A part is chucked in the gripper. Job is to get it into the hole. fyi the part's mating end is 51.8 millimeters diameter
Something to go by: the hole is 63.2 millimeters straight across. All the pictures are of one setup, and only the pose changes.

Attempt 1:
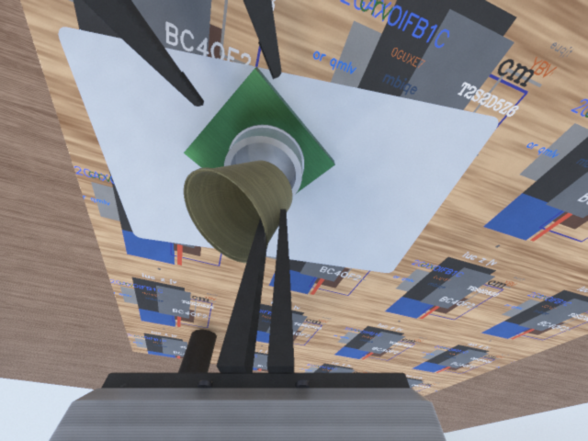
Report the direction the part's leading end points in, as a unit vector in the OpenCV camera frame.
[0.49, -0.50, 0.72]

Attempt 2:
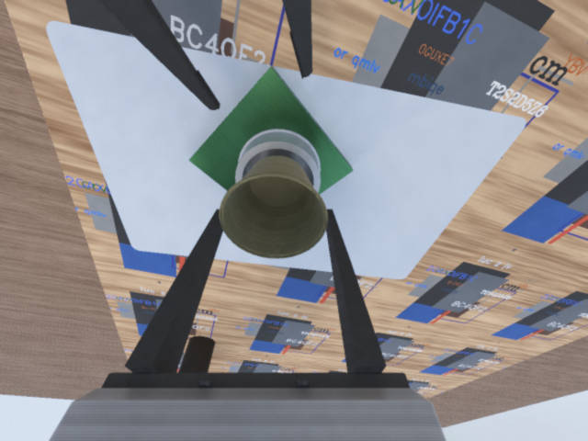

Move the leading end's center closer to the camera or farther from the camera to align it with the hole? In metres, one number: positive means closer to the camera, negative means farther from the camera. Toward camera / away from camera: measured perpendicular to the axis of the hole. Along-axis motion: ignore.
0.0000

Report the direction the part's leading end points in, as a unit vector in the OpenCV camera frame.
[0.00, -0.63, 0.77]

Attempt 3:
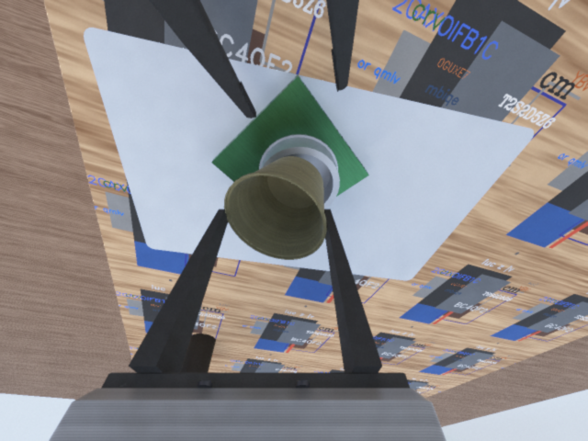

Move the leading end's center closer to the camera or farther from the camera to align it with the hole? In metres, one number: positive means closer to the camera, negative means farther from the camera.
-0.0066

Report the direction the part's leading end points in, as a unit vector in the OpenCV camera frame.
[0.28, -0.61, 0.74]

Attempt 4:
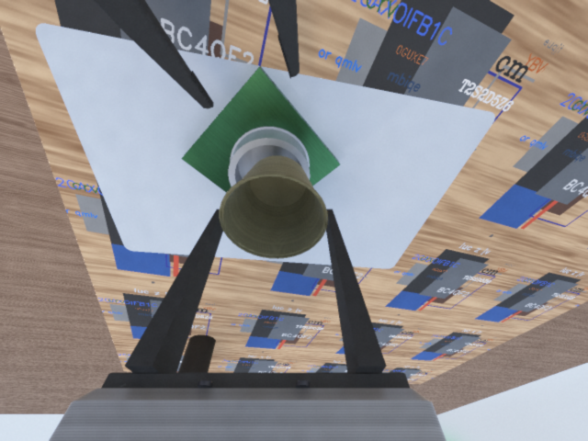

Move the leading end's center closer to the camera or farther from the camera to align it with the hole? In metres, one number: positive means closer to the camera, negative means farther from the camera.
-0.0019

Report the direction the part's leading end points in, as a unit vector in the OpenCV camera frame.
[0.00, -0.63, 0.77]

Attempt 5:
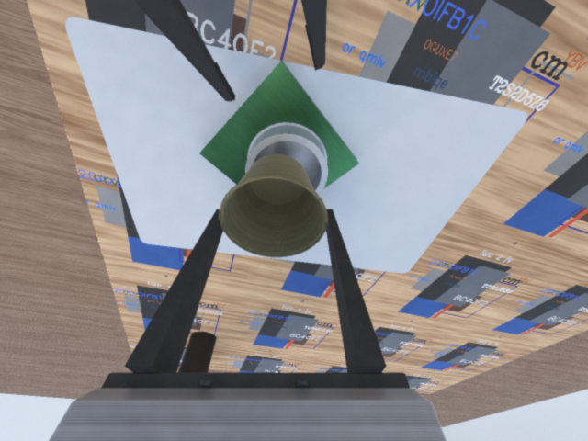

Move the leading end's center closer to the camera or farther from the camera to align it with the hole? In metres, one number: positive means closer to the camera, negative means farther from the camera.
0.0014

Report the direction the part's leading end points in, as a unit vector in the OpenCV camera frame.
[0.00, -0.67, 0.74]

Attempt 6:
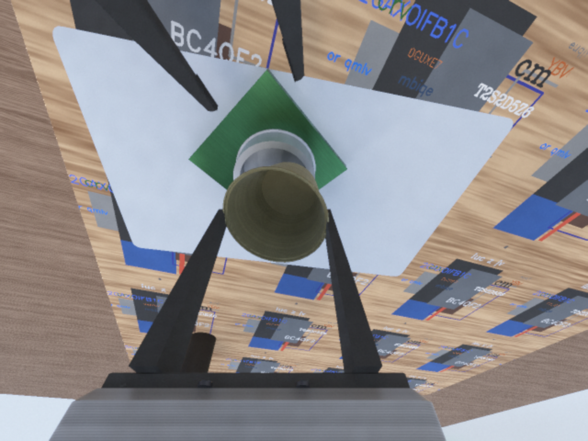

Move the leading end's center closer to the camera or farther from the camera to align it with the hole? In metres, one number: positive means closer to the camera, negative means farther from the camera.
0.0027

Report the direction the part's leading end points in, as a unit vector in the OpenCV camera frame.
[0.17, -0.49, 0.85]
